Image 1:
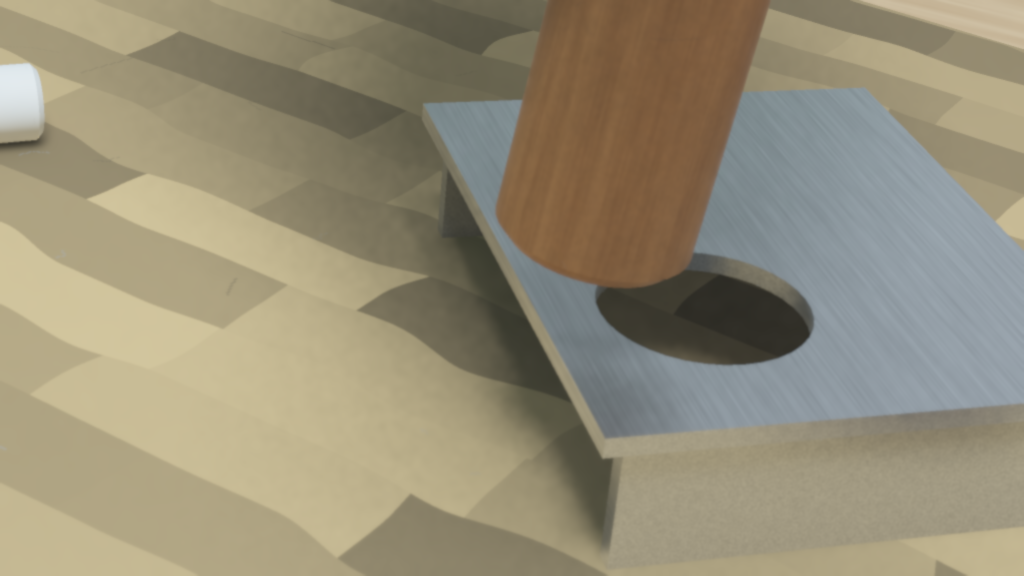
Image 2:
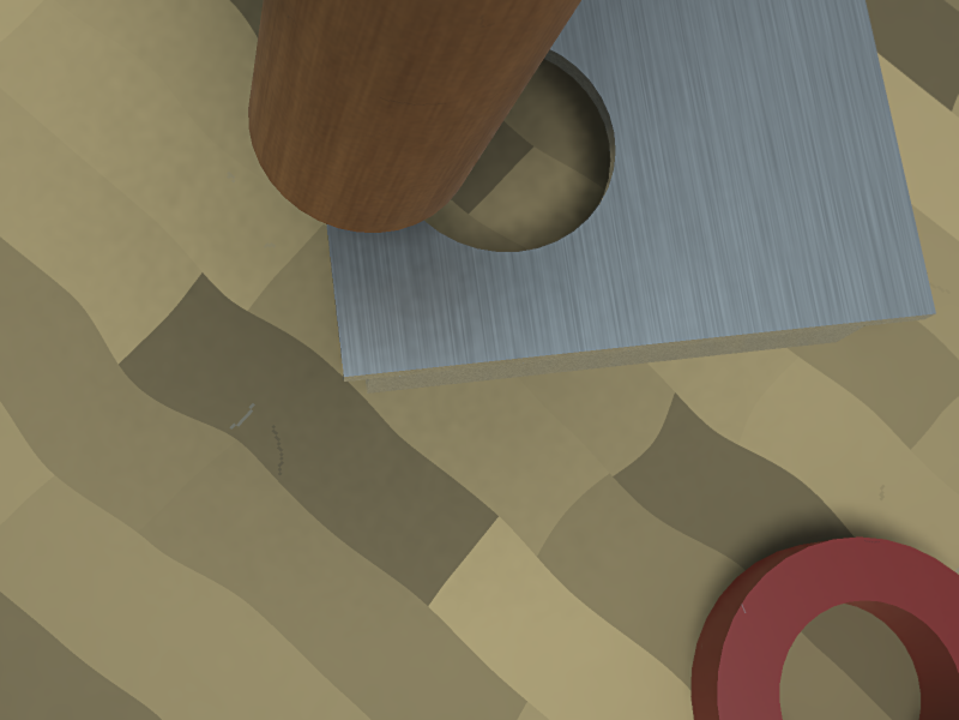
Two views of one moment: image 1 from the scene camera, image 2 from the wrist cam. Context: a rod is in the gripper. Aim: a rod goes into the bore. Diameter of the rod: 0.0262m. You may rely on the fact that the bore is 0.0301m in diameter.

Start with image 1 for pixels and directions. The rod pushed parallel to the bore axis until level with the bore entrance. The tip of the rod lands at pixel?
(579, 325)
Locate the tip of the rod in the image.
(590, 243)
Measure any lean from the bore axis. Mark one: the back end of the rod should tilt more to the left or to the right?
left
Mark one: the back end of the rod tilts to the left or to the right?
right
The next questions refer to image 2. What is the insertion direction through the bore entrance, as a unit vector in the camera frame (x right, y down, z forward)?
[-0.11, 0.22, 0.97]
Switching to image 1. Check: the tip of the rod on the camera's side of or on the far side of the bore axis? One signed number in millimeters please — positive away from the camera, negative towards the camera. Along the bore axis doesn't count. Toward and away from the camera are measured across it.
-9.8
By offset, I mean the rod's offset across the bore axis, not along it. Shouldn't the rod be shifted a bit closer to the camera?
No
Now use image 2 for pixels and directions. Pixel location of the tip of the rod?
(361, 131)
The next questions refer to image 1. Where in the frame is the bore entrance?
(704, 306)
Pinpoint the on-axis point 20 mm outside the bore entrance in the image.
(725, 175)
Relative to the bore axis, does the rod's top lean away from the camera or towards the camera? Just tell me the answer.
away
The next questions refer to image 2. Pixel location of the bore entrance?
(501, 141)
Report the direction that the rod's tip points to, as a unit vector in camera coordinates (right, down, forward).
[-0.25, 0.22, 0.94]
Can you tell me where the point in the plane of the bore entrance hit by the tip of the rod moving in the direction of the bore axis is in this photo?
(360, 172)
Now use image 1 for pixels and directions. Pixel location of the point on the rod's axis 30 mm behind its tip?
(649, 32)
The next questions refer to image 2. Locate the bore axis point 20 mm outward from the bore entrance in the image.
(526, 68)
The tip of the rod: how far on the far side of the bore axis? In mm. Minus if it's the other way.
-8.2
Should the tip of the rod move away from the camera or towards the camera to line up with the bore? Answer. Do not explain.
away
